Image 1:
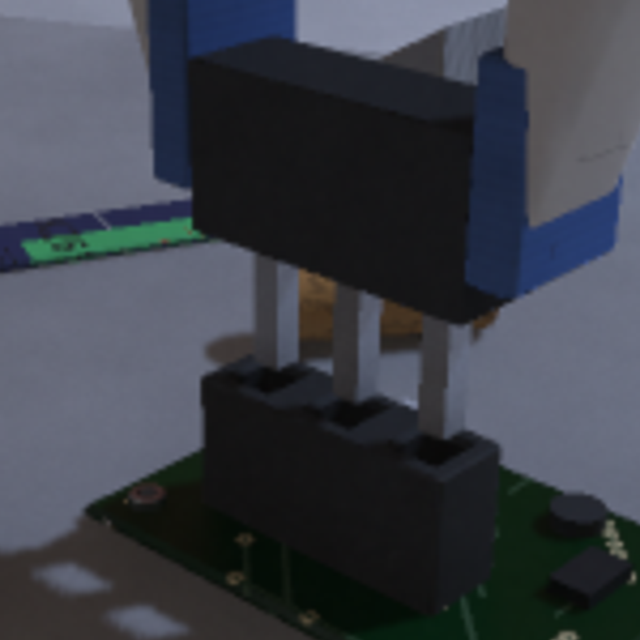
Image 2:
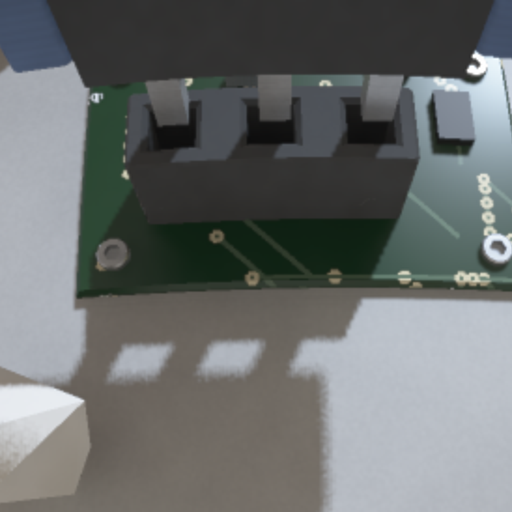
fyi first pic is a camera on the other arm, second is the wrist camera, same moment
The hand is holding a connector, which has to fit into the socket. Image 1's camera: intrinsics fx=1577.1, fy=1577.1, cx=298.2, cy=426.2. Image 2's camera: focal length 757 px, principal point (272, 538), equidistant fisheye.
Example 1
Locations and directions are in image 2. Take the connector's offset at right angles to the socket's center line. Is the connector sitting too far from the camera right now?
Yes
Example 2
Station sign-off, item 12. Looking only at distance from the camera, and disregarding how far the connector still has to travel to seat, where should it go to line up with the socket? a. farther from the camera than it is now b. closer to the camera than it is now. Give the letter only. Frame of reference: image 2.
b
